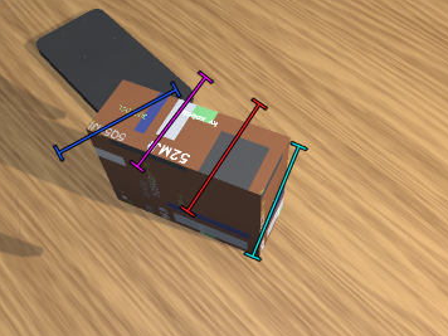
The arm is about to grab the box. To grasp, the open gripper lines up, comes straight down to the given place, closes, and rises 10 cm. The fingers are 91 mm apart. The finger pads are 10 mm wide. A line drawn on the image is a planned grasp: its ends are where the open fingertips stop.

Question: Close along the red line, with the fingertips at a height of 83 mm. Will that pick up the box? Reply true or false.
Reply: true
